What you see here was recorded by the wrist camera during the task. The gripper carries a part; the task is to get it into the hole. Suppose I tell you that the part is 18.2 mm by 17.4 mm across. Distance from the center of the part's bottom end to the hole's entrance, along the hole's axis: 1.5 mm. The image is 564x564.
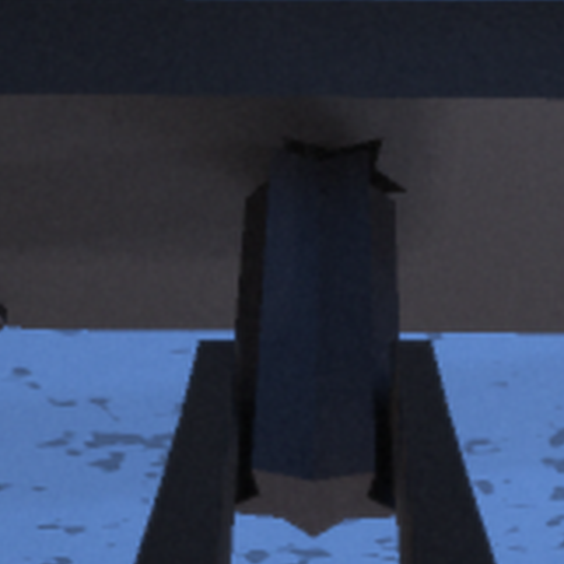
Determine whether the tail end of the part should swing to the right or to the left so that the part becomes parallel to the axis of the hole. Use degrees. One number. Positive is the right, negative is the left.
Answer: 1.1
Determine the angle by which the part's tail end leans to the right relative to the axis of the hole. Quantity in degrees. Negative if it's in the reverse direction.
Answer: -1.1
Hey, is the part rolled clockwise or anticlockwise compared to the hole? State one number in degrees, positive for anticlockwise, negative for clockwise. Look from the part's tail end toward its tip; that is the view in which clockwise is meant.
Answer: 0.6
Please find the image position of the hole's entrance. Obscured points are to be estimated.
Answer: (331, 176)
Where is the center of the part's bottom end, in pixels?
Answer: (320, 186)
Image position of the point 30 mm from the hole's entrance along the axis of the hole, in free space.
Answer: (334, 440)
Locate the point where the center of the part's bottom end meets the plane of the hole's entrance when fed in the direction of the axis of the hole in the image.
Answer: (320, 175)
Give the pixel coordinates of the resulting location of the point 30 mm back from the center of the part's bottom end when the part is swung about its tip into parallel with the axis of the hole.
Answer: (320, 455)
